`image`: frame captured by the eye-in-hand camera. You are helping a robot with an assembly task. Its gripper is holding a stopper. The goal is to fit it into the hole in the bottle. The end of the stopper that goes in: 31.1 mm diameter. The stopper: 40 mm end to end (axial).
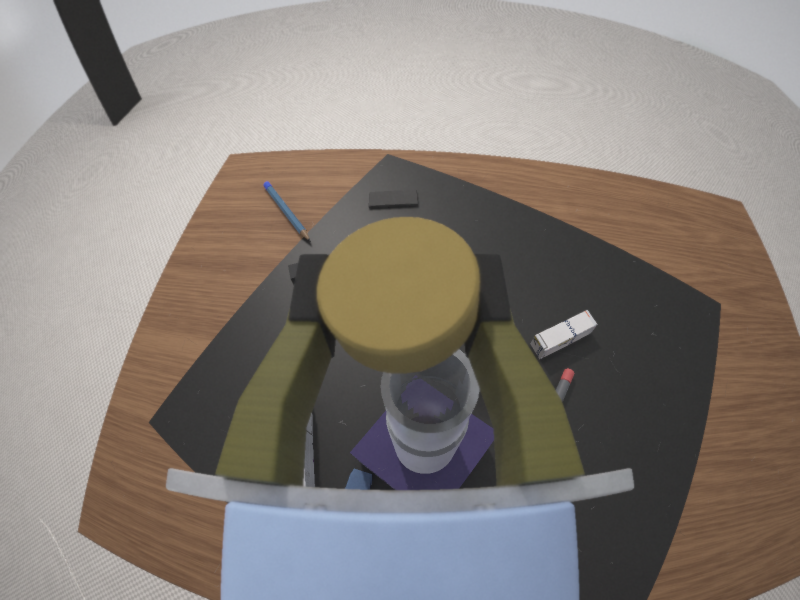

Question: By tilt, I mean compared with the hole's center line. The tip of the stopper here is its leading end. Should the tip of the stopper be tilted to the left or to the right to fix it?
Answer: The tip should be tilted to the left.
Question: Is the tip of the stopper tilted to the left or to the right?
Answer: The tip is tilted to the right.
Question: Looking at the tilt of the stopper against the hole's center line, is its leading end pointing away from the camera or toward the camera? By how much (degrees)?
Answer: away, 1°
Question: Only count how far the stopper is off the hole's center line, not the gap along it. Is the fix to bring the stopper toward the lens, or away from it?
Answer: Toward the lens, 9.0 mm.
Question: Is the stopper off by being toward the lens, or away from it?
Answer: Away from the lens, 9.0 mm.
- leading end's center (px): [413, 340]
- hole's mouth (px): [430, 384]
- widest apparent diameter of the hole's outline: 81 px
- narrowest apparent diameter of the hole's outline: 76 px
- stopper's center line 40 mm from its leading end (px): [395, 276]
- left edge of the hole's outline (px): [389, 384]
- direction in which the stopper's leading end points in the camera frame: [0.15, 0.51, 0.85]
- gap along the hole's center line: 20.9 mm
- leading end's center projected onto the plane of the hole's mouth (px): [414, 363]
